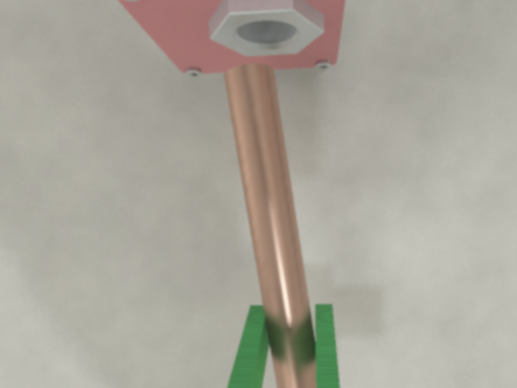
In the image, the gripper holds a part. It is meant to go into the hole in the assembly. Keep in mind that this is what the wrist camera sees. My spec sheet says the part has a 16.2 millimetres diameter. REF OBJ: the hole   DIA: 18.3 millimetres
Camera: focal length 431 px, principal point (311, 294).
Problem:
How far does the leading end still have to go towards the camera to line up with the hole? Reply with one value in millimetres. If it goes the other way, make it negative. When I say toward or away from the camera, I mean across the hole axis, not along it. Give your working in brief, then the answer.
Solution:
Leading end at (248, 73), hole at (267, 36)
Gap along the axis ≈ 9.6 mm
Pushed straight in, it lands at (246, 41)
Its miss has a component of 4.4 px away from the camera
Scale that way ≈ 1.37 px/mm
Offset = 4.4 / 1.37 = 3.2 mm
=> 3.2

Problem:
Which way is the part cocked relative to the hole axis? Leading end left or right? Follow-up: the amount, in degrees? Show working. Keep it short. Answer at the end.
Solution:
Leading end at (248, 73)
50 mm back along its center line: (274, 230)
If it were straight, that would be at (259, 231)
The difference has a component of 14.4 px right
At about 2.97 px/mm, that's 14.4 / 2.97 = 4.8 mm
Its back end leans asin(4.8 / 50) = 6° that way, so its leading end points left
=> 6 degrees left
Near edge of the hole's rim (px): (266, 22)
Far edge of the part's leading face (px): (250, 82)
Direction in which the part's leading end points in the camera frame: [-0.15, -0.98, -0.16]
